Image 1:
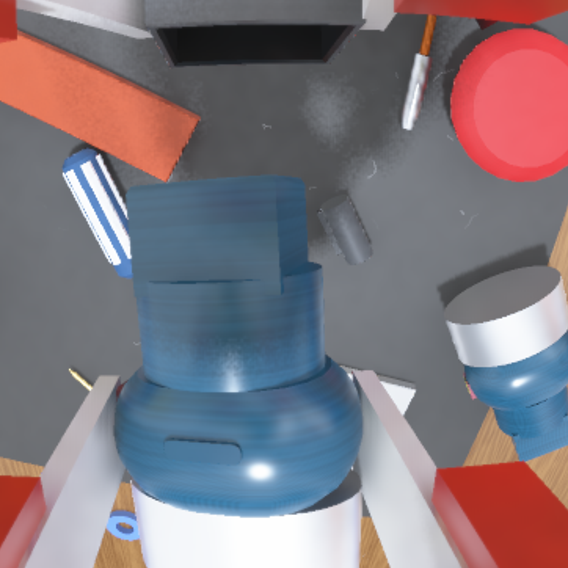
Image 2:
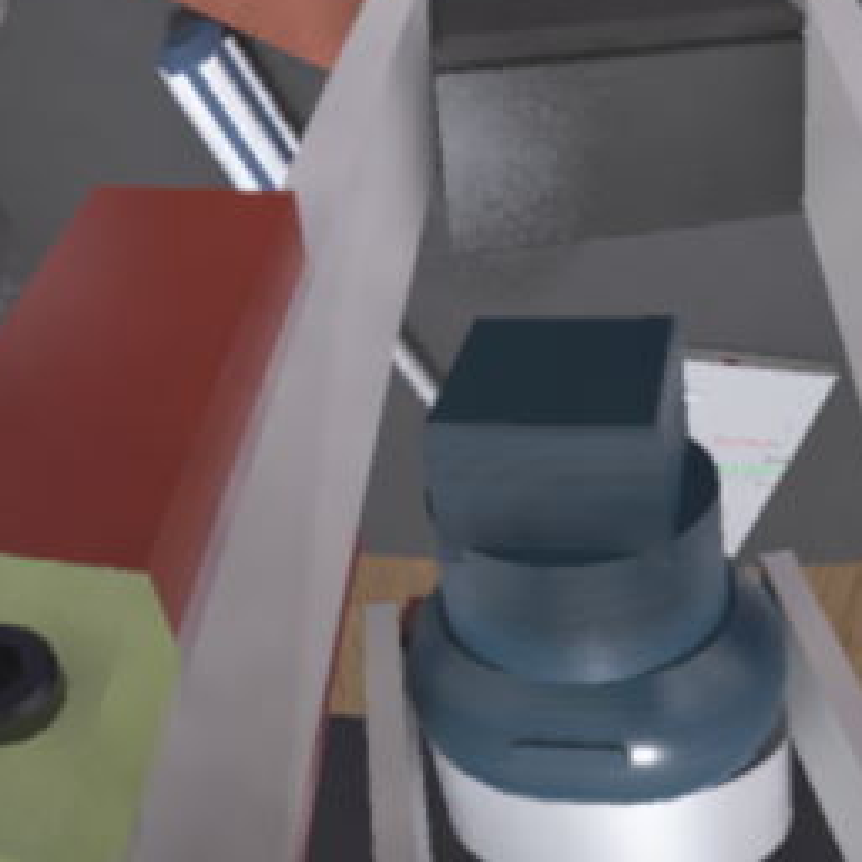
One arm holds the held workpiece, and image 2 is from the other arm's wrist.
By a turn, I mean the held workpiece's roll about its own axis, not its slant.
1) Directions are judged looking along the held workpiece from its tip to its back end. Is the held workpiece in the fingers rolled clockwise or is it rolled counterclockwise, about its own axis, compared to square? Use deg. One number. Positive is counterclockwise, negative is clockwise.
-17
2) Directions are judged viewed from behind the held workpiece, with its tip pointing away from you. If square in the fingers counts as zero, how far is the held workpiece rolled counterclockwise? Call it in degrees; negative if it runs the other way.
17
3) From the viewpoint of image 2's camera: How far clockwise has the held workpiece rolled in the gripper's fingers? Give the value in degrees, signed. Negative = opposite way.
17
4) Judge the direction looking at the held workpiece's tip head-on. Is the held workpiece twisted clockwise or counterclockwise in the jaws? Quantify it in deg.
Clockwise, 17 degrees
